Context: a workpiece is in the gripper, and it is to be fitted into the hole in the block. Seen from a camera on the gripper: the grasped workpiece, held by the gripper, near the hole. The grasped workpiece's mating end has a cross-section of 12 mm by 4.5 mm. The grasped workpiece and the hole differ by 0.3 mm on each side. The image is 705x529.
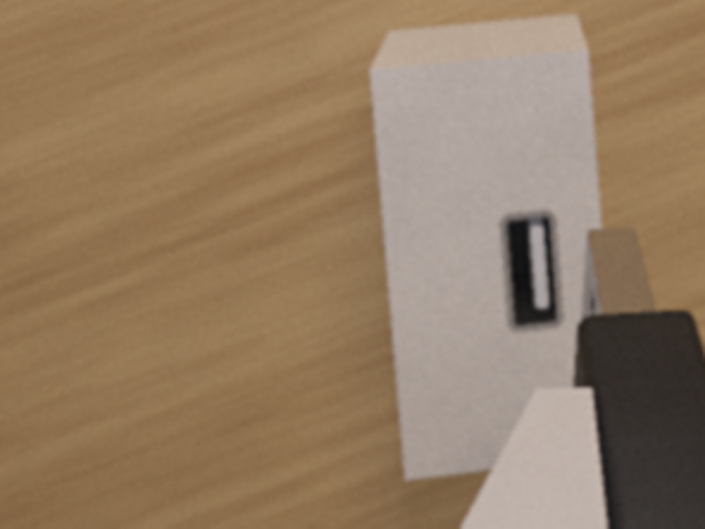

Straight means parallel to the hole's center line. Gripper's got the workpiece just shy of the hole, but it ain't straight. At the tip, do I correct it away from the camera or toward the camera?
Away
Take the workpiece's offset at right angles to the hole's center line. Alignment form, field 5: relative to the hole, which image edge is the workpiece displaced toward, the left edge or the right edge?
Right edge
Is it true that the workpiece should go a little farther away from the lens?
Yes
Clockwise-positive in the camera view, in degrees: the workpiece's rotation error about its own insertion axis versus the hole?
5°
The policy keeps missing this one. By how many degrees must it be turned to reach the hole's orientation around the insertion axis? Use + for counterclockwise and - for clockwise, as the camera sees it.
5°
